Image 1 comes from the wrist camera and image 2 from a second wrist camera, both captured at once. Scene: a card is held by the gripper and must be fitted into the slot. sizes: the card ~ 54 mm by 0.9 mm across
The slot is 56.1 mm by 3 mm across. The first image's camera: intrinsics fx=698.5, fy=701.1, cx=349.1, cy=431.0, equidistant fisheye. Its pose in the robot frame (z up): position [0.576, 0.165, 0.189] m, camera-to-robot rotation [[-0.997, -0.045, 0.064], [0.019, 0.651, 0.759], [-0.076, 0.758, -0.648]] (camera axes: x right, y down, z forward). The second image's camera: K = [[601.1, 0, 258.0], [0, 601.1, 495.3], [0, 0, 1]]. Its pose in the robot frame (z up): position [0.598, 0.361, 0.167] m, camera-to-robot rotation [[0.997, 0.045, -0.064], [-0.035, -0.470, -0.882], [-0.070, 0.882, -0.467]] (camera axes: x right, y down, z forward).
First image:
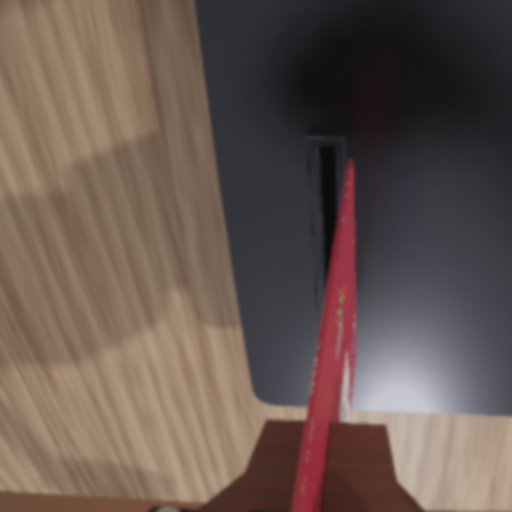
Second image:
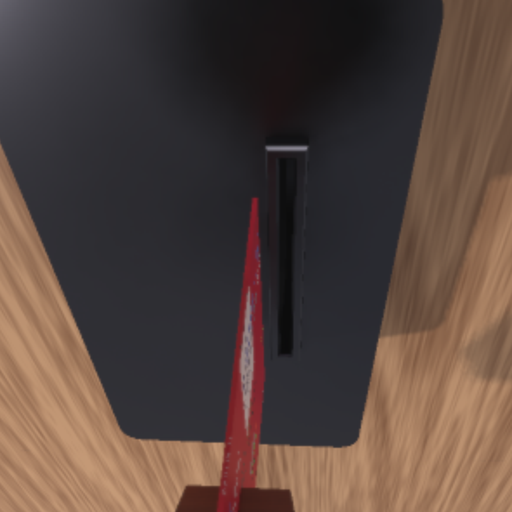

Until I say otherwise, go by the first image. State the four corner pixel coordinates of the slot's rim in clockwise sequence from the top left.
[318, 148], [332, 148], [340, 344], [328, 344]

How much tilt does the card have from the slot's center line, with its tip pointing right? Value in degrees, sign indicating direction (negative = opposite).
0

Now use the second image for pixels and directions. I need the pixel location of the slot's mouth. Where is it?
[285, 275]

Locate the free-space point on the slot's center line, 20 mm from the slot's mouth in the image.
[281, 339]

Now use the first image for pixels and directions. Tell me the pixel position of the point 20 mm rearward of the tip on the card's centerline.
[345, 323]

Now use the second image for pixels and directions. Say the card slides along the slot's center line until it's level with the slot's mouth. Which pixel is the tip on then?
[261, 281]

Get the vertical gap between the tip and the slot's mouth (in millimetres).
6.7

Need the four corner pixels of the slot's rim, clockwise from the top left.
[278, 161], [294, 161], [290, 355], [279, 355]

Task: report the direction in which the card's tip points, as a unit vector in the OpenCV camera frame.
[0.07, -0.88, 0.47]

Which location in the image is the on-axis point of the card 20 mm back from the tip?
[253, 368]

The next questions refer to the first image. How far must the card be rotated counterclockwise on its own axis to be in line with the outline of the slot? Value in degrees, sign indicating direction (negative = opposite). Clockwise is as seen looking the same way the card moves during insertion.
0

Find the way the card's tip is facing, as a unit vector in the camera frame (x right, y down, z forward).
[0.08, -0.76, 0.65]

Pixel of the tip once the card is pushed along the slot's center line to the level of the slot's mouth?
[354, 249]

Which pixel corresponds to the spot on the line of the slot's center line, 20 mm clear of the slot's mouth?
[321, 309]

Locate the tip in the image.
[352, 266]

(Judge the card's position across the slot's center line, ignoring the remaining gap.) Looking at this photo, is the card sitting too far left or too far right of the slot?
It's sitting too far right.

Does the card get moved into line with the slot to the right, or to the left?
left

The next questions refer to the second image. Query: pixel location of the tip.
[259, 302]

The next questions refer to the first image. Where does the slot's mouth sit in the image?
[330, 255]

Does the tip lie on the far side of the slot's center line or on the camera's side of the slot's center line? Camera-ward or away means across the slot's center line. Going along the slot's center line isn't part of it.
Camera's side

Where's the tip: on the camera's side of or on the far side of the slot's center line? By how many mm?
2.9 mm to the camera's side
